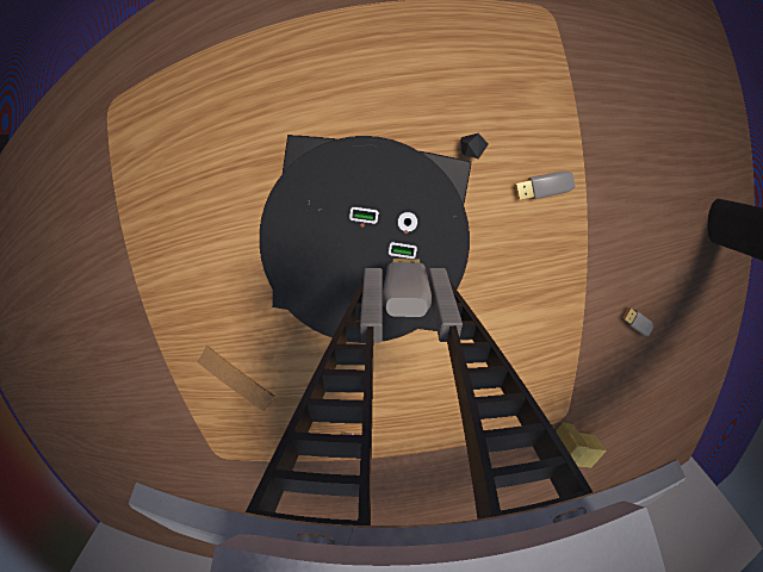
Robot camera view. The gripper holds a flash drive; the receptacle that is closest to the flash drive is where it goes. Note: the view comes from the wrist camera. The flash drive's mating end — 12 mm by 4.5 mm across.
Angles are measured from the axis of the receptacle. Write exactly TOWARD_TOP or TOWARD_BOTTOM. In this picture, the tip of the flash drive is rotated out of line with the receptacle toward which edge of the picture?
TOWARD_TOP
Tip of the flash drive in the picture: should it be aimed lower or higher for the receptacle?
lower
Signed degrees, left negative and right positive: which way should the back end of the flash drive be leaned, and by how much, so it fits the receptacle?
+4°
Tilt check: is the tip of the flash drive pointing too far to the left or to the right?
right
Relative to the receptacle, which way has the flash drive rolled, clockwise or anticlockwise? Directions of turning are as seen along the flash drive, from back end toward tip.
anticlockwise
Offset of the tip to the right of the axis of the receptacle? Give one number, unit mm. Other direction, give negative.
-0.1
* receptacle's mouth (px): (402, 250)
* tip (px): (406, 263)
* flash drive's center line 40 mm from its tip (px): (406, 296)
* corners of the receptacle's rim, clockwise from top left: (392, 244), (414, 248), (413, 256), (390, 253)
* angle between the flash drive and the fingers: 15°
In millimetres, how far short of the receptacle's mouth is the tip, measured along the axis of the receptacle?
Hard to tell when looking along the axis: roughly 12 to 30 mm. A look from the side would help.
